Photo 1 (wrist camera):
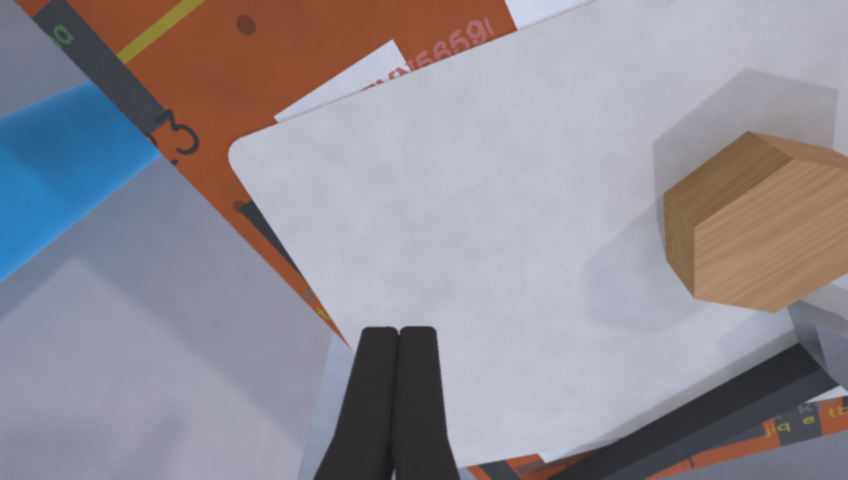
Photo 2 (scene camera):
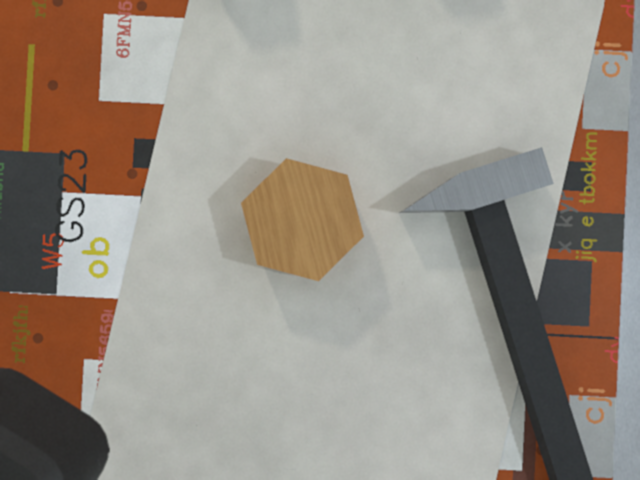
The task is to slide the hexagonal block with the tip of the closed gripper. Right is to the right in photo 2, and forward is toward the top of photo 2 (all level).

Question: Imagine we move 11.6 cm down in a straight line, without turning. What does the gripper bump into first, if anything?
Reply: The table
